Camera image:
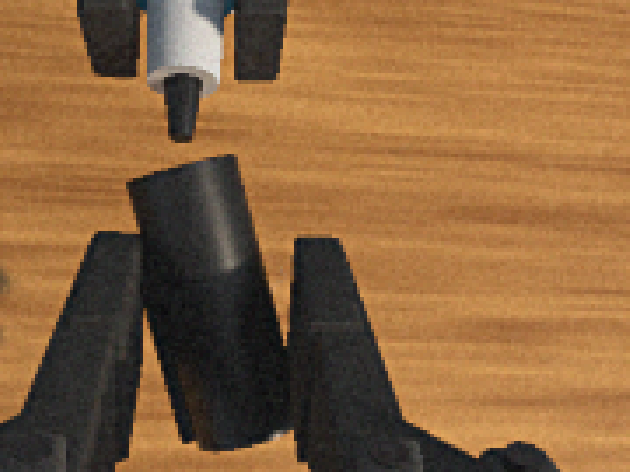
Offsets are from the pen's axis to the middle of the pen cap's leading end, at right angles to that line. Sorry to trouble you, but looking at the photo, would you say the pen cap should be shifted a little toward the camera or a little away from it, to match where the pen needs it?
away

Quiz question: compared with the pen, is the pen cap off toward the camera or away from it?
Toward it

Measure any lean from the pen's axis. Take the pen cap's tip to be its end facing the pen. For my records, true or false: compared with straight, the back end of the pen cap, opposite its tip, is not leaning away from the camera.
False

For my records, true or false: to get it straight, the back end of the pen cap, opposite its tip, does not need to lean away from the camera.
True

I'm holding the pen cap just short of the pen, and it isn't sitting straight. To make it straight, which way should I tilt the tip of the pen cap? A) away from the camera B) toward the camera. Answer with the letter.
A

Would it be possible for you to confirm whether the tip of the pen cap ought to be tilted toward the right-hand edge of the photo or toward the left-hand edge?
It ought to be tilted toward the right-hand edge.
